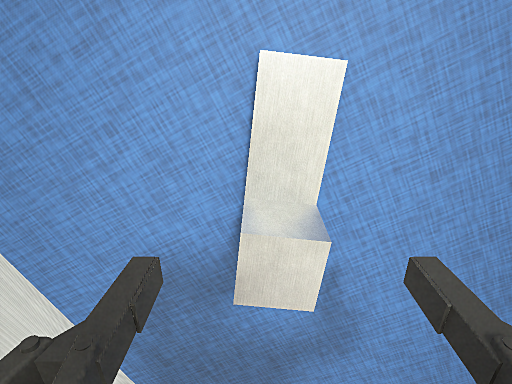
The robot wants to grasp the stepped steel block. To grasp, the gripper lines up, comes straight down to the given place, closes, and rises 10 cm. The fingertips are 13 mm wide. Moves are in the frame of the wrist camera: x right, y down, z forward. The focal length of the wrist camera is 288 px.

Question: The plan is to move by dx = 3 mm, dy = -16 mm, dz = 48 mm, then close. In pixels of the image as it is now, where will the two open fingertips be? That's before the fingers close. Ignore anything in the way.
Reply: [193, 220] and [368, 219]

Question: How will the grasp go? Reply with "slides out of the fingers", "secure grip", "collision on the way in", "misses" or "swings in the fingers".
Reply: secure grip
